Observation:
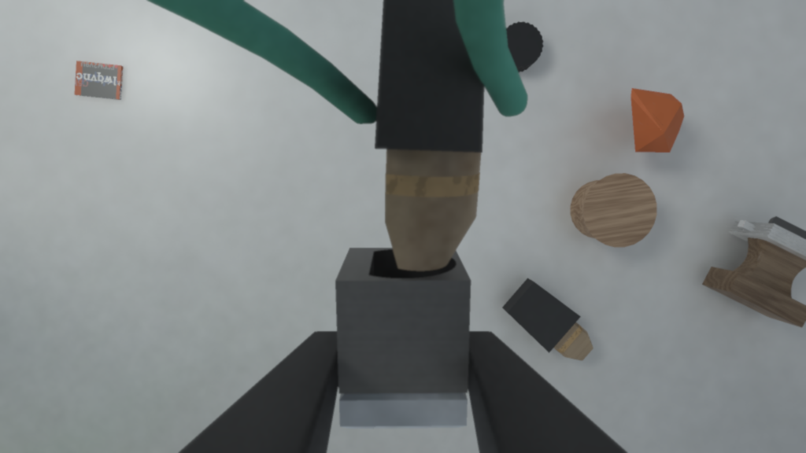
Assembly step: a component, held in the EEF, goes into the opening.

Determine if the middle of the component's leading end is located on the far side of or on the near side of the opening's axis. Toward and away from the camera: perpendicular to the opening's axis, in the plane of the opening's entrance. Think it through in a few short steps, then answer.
Leading end at [415, 260], opening at [402, 262]
Gap along the axis ≈ 2.9 mm
Pushed straight in, it lands at [415, 272]
Its miss has a component of 10.8 px to the near side
Scale that way ≈ 1.23 px/mm
Offset = 10.8 / 1.23 = 8.8 mm
So: Near side
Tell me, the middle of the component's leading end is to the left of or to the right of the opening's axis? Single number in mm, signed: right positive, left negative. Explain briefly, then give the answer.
Leading end at [415, 260], opening at [402, 262]
Gap along the axis ≈ 2.9 mm
Pushed straight in, it lands at [415, 272]
Its miss has a component of 13.0 px right
Scale that way ≈ 4.33 px/mm
Offset = 13.0 / 4.33 = 3.0 mm
So: 3.0
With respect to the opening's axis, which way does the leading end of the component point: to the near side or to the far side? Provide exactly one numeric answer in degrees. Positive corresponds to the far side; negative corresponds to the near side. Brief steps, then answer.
Leading end at [415, 260]
50 mm back along its center line: [426, 15]
If it were straight, that would be at [416, 17]
The difference has a component of 2.1 px to the near side
At about 1.32 px/mm, that's 2.1 / 1.32 = 1.6 mm
Its back end leans asin(1.6 / 50) = 2° that way, so its leading end points to the far side
So: 2
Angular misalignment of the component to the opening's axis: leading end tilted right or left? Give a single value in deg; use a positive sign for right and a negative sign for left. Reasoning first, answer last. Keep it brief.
Leading end at [415, 260]
50 mm back along its center line: [426, 15]
If it were straight, that would be at [416, 17]
The difference has a component of 10.0 px right
At about 5.09 px/mm, that's 10.0 / 5.09 = 2.0 mm
Its back end leans asin(2.0 / 50) = 2° that way, so its leading end points left
So: -2
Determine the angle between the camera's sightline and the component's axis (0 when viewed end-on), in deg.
73
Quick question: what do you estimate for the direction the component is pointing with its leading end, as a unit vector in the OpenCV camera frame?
[-0.04, 0.97, 0.23]
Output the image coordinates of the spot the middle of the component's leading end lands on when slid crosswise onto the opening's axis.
[402, 250]
